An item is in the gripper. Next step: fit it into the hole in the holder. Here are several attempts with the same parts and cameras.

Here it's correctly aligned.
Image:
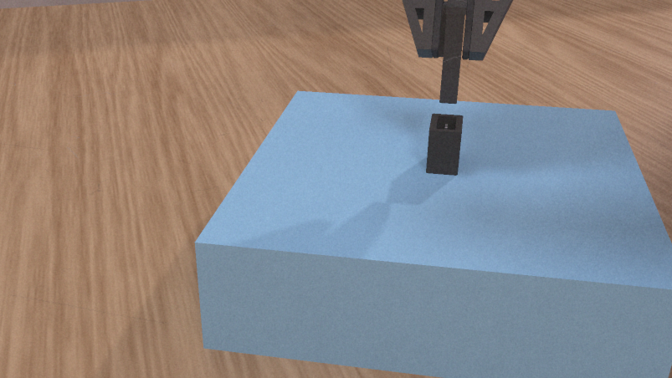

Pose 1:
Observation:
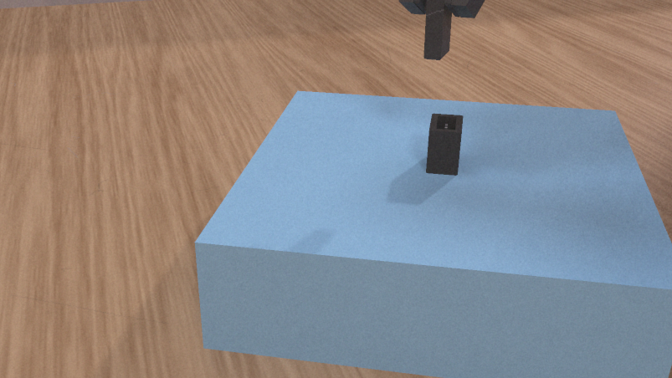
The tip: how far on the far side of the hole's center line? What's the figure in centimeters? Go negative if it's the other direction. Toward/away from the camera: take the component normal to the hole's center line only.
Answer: 0.1
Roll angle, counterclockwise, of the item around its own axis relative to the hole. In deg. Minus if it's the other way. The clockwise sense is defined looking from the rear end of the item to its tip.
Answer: -11
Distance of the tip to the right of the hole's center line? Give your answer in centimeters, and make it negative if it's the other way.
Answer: -0.5
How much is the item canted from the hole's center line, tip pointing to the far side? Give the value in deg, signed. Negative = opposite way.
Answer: 0
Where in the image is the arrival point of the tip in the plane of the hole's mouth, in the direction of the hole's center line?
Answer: (431, 120)

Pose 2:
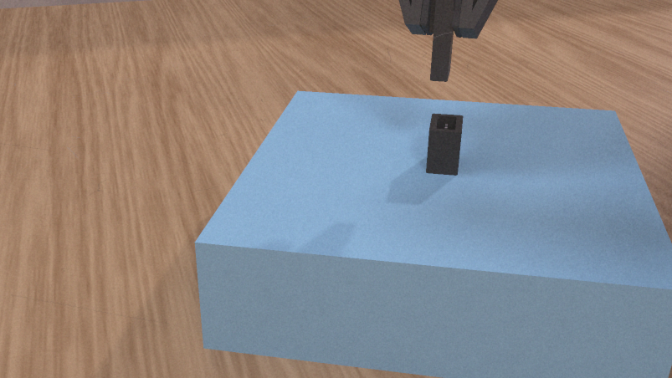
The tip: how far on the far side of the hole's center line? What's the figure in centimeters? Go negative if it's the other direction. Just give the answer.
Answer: -0.2
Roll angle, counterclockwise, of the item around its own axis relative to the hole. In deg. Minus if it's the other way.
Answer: -2
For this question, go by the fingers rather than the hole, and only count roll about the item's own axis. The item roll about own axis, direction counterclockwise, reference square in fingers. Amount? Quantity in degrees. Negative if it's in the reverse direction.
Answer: 3
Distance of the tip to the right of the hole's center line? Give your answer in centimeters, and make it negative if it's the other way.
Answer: -0.3
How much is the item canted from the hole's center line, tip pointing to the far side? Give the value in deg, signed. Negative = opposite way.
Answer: 0
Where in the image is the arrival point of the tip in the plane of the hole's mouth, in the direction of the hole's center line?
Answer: (436, 124)

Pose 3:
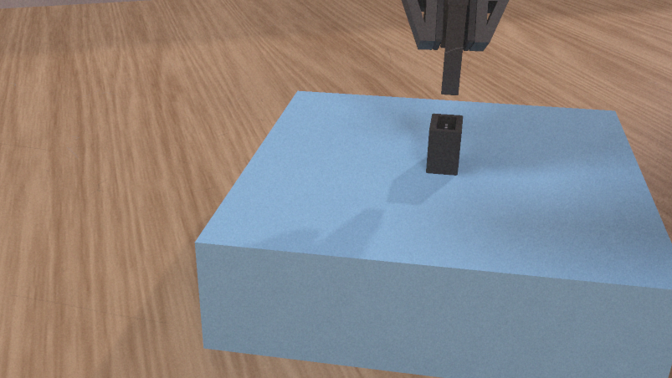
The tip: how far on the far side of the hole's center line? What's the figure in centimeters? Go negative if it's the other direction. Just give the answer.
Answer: 0.0
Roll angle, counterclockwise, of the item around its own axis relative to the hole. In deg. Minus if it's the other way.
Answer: 0
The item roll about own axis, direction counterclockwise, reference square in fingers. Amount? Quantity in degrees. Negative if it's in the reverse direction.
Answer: -5
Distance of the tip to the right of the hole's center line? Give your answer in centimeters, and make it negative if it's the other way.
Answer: 0.0
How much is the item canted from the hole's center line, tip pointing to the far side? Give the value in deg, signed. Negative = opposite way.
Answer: 0
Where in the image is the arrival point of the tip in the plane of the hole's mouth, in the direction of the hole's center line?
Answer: (447, 122)

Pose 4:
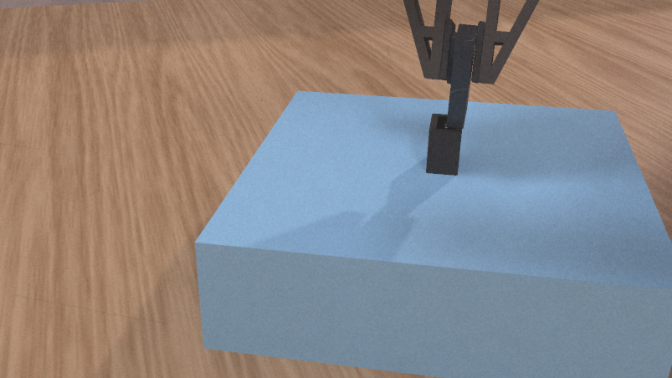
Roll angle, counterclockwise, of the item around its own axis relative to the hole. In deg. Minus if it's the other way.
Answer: -3
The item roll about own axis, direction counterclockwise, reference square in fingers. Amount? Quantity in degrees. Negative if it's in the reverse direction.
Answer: 0
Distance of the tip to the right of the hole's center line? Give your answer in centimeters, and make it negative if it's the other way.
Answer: 0.3
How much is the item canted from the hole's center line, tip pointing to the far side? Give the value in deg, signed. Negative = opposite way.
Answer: 15
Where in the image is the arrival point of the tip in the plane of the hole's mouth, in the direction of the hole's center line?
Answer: (456, 123)
